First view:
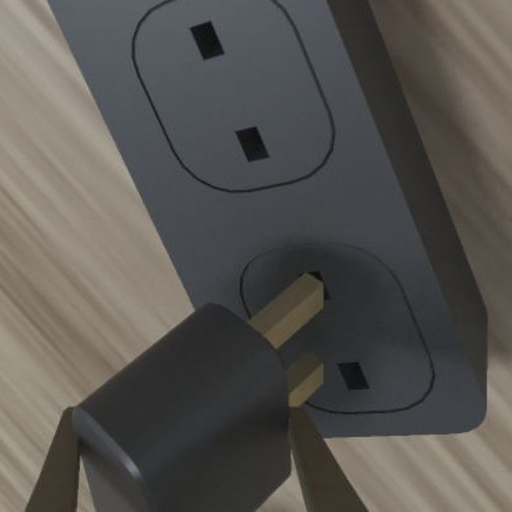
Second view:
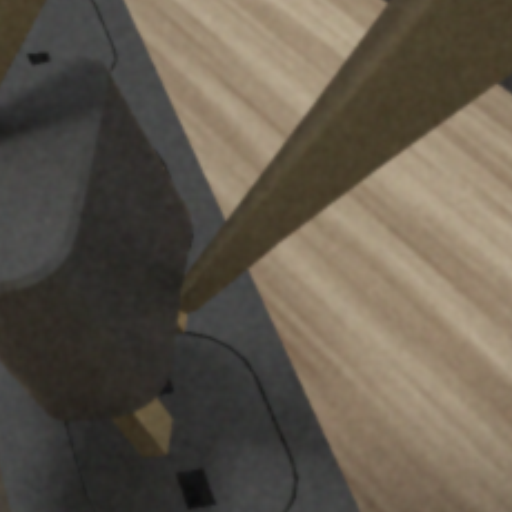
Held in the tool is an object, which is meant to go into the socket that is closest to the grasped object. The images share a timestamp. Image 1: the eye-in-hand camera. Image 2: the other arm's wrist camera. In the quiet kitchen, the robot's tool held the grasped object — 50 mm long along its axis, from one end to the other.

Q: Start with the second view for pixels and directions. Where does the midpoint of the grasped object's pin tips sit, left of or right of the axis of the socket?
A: left

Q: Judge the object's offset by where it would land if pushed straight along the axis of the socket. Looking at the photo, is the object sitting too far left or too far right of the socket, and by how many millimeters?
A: Too far left, 2.7 mm

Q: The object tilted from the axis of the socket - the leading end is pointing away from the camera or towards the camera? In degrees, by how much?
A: 11° away

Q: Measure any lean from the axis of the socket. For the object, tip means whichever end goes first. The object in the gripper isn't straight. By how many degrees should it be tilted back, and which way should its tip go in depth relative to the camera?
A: 11°, tip toward the camera

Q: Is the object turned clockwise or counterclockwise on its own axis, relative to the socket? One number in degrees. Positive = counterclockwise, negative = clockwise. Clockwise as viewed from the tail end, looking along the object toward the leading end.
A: -25

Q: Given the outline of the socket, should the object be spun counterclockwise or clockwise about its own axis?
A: counterclockwise

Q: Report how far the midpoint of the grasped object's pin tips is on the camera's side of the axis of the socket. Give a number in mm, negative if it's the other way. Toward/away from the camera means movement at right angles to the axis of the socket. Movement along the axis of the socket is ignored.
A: -5.3

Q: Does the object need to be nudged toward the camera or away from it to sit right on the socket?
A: Toward it

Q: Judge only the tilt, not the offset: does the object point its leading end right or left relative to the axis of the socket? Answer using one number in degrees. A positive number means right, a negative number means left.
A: 28

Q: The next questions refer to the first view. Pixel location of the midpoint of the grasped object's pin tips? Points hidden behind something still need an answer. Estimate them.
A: (316, 328)

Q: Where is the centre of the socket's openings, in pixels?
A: (334, 332)

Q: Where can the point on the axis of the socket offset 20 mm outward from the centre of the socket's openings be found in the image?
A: (315, 405)

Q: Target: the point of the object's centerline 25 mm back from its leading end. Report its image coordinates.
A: (226, 410)

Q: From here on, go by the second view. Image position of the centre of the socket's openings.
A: (174, 431)

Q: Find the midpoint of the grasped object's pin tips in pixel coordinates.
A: (167, 377)

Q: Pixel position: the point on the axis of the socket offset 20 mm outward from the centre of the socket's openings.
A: (192, 346)

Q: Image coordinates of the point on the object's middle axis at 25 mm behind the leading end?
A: (100, 283)

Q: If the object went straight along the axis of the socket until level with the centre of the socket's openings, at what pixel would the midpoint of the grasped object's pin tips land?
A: (163, 402)

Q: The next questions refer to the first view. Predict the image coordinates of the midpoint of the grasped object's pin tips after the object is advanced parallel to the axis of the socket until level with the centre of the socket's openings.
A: (322, 307)

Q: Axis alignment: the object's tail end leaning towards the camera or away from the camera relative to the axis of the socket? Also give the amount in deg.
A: 14° away

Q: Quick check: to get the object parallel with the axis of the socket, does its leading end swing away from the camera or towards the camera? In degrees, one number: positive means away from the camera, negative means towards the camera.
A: 14
